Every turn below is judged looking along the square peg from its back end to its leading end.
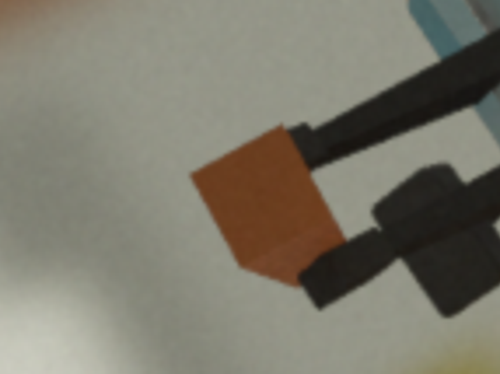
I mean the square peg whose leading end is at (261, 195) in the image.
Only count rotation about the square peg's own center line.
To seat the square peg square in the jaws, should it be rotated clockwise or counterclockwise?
Clockwise
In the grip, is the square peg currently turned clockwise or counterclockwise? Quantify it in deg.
Counterclockwise, 4.9°
